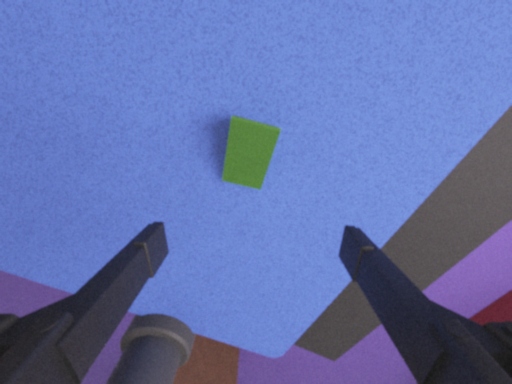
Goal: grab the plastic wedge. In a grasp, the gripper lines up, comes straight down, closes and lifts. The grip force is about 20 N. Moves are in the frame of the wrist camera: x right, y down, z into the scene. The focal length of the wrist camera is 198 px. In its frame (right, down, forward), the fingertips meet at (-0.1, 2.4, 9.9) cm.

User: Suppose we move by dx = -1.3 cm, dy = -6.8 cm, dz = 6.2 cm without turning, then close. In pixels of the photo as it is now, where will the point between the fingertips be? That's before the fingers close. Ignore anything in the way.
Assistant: (238, 137)

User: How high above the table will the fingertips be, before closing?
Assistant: 1.2 cm

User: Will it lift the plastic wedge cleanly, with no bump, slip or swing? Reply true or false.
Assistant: true

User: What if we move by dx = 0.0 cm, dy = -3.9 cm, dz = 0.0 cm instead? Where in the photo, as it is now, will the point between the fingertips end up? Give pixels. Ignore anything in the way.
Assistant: (254, 160)

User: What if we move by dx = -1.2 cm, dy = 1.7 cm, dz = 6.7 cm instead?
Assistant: (240, 240)

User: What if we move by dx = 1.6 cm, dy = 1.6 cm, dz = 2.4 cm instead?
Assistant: (280, 255)

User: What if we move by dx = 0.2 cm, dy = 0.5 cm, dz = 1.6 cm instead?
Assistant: (258, 241)

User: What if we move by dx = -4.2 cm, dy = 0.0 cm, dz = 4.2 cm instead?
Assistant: (196, 225)

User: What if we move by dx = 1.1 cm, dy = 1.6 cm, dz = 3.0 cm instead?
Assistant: (270, 252)

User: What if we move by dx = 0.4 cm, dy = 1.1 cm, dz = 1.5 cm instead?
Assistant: (261, 251)

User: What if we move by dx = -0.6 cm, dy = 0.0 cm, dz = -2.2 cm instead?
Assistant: (238, 252)
